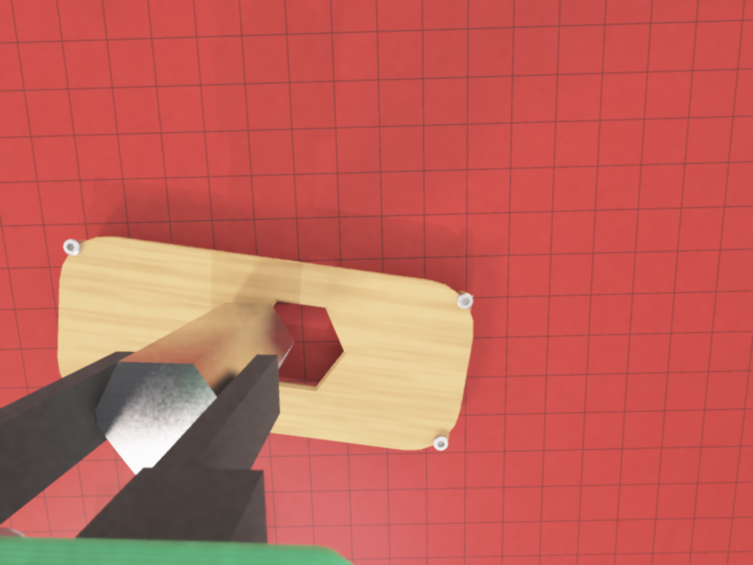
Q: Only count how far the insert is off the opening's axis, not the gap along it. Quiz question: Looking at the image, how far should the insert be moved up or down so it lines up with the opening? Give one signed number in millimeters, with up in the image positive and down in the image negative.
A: -3 mm
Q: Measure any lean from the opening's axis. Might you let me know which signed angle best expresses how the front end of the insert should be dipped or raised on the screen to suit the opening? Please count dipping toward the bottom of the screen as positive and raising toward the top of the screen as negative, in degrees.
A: +5°
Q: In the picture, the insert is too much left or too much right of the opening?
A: Too much left
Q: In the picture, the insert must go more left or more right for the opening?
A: More right
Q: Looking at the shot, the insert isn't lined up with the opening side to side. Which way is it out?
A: Left
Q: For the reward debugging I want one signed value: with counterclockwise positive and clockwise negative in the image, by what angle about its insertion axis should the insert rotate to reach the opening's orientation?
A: -7°
